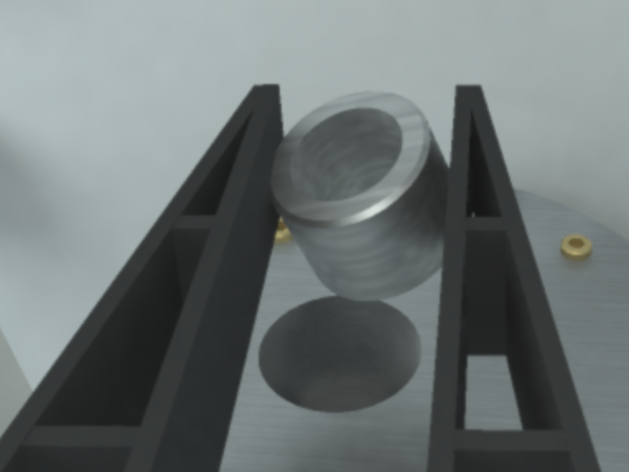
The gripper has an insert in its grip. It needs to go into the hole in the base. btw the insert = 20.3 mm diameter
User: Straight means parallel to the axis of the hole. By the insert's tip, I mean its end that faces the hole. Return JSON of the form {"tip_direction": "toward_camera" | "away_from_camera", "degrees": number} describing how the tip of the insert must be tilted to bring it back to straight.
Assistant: {"tip_direction": "toward_camera", "degrees": 13}

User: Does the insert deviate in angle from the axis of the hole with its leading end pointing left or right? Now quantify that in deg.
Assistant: right, 19°

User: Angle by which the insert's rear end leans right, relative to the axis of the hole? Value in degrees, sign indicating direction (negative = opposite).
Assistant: -19
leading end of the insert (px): [387, 229]
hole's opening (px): [340, 350]
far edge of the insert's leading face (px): [379, 169]
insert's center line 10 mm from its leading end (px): [360, 179]
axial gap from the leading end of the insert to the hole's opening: 18.9 mm
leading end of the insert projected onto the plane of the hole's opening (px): [386, 348]
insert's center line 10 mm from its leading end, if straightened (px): [387, 162]
